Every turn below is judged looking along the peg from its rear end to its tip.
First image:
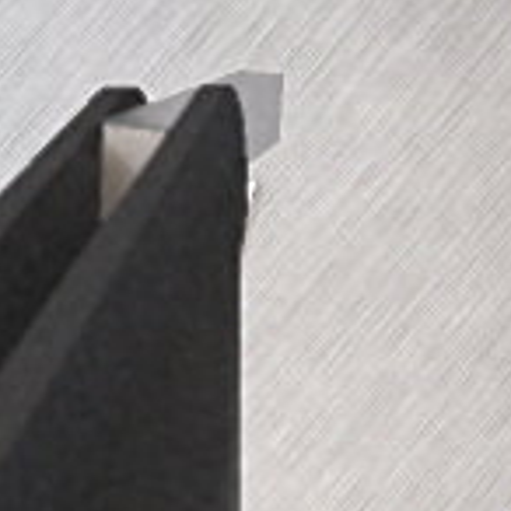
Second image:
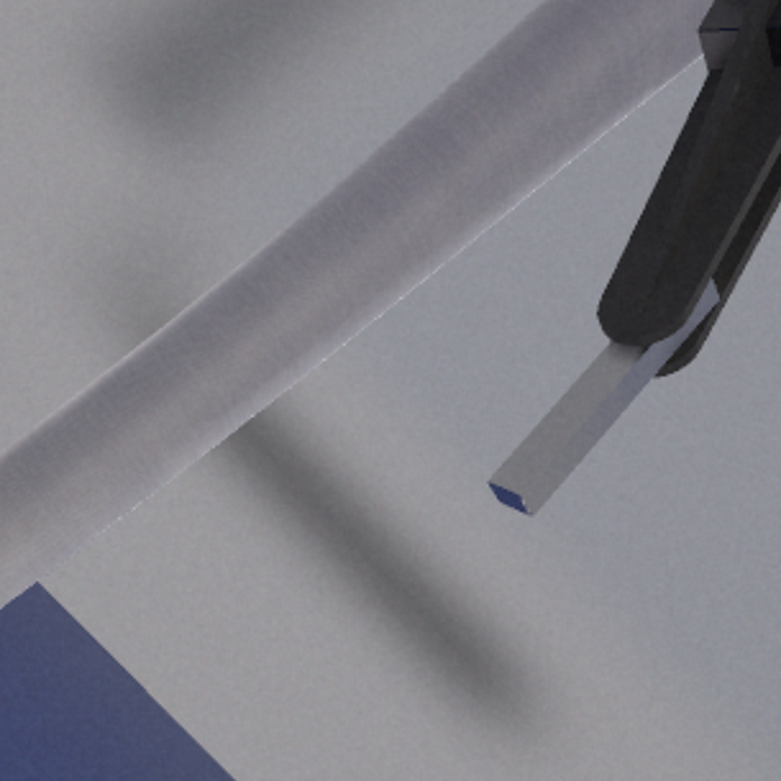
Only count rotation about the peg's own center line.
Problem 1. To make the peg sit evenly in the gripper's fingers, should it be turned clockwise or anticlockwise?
Anticlockwise
